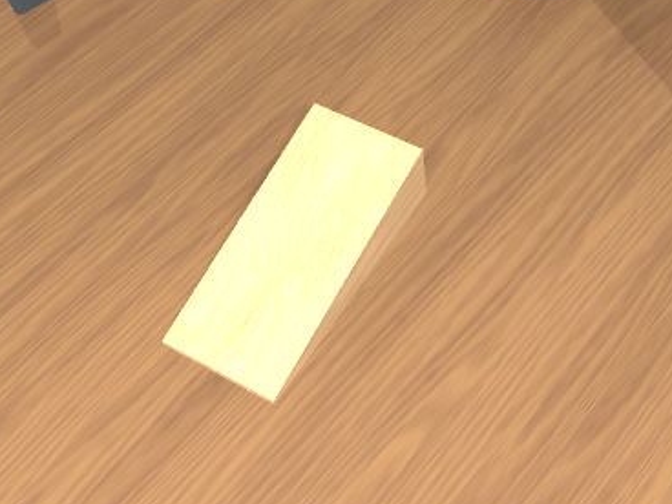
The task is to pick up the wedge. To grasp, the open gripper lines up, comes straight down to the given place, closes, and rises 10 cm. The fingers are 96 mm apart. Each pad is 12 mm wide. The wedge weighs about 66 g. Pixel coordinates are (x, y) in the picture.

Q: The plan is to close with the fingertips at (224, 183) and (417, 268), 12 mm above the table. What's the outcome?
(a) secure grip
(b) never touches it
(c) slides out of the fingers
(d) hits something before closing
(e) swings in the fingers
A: a
